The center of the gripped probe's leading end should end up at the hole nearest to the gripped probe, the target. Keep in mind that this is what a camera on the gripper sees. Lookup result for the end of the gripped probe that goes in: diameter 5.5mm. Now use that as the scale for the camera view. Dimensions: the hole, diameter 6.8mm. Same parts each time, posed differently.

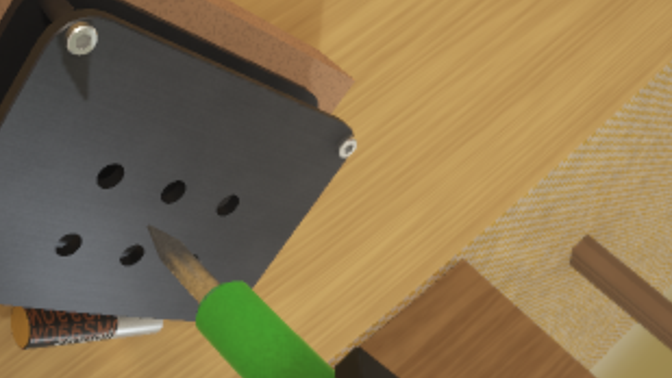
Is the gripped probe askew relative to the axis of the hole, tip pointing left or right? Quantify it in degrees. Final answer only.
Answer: Left, 4.0°

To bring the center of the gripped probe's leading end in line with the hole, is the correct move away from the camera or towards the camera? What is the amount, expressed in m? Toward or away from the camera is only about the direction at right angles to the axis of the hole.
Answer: Away, 0.001 m
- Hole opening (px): (110, 176)
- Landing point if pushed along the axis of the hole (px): (109, 172)

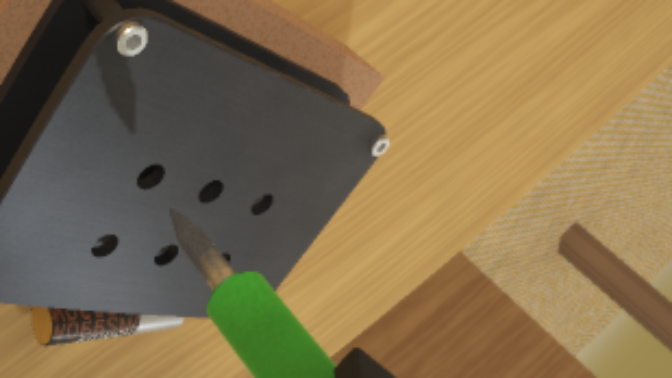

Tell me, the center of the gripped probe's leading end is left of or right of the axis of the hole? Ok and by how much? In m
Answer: Left, 0.001 m

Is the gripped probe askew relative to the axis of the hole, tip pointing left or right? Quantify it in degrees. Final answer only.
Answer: Right, 1.2°

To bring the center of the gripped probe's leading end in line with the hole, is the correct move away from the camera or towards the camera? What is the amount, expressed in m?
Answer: Away, 0.002 m
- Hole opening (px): (150, 177)
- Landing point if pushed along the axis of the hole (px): (144, 175)

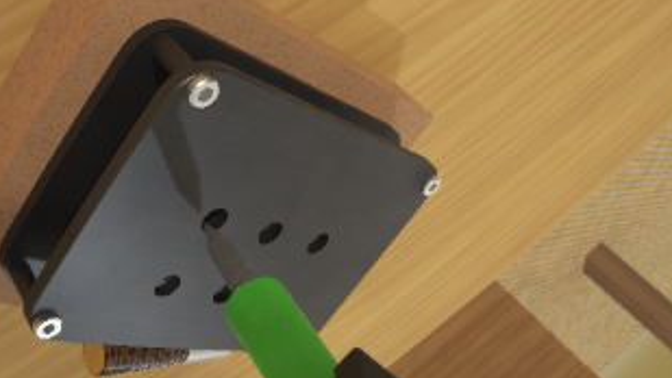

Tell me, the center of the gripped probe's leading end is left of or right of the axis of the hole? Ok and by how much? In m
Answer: Left, 0.002 m

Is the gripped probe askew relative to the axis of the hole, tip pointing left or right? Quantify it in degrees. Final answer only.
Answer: Right, 3.8°

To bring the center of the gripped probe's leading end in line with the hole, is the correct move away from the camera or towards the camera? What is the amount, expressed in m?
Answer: Away, 0.003 m
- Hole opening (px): (214, 220)
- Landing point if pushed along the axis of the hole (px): (201, 218)

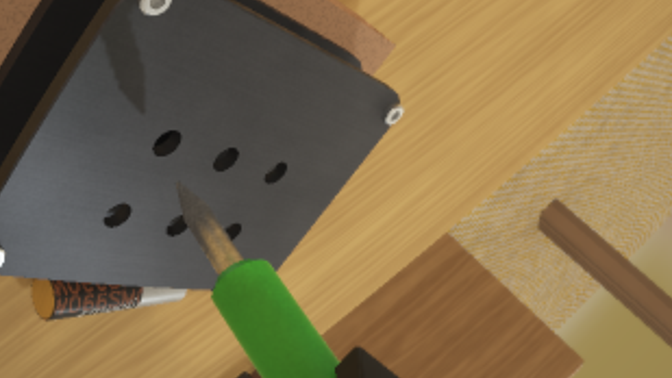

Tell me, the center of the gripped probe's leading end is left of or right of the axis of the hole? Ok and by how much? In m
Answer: Left, 0.003 m

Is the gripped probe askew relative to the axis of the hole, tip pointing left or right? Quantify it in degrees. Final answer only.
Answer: Right, 5.8°

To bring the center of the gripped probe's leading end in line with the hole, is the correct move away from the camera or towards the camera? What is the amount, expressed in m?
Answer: Away, 0.001 m
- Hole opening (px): (167, 143)
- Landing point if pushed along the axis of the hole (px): (152, 151)

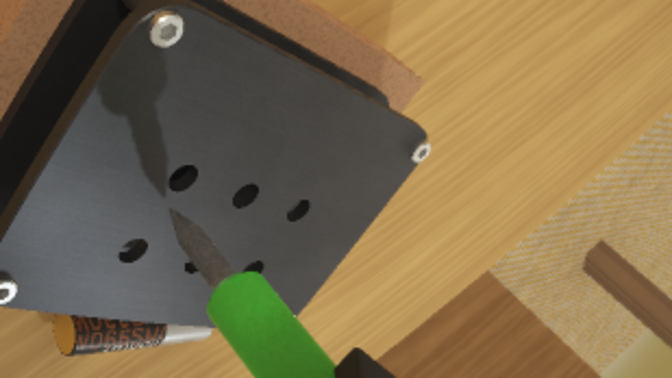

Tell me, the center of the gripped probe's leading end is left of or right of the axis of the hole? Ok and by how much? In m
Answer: Left, 0.006 m

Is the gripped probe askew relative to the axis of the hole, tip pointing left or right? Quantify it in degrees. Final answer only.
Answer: 0.0°

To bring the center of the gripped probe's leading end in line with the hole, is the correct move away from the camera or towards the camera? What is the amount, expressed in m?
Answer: Towards, 0.003 m
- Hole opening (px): (183, 178)
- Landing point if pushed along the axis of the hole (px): (166, 203)

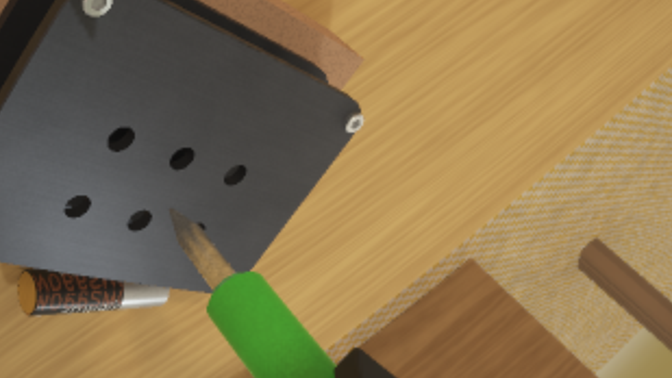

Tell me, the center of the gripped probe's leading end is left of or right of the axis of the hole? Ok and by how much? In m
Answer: 0.000 m

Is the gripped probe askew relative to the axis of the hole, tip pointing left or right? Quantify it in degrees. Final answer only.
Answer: 0.0°

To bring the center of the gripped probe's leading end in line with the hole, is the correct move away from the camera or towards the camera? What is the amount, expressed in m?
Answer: 0.000 m
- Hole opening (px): (121, 139)
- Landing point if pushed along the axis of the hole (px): (121, 139)

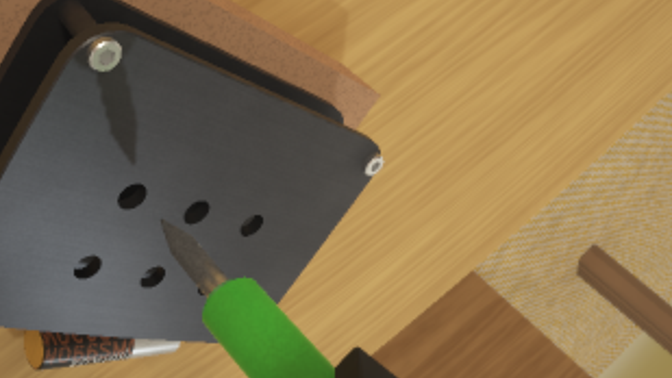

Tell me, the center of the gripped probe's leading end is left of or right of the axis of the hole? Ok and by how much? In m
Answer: Right, 0.002 m

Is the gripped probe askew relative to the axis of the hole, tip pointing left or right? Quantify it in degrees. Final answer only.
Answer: Left, 1.5°

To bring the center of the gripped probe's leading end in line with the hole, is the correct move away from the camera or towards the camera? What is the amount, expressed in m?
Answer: Towards, 0.002 m
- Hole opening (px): (132, 196)
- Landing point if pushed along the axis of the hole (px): (143, 195)

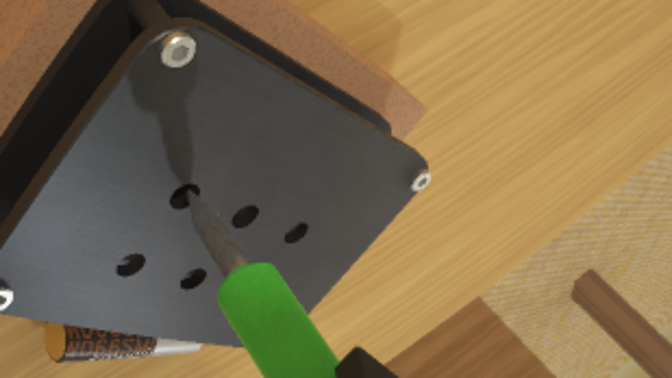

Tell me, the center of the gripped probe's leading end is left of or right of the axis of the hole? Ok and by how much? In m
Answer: Right, 0.001 m

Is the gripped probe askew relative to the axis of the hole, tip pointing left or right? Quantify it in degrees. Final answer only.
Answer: Right, 2.7°

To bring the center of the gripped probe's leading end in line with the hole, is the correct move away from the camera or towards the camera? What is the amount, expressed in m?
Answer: Away, 0.001 m
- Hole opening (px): (184, 196)
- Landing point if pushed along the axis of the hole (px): (188, 190)
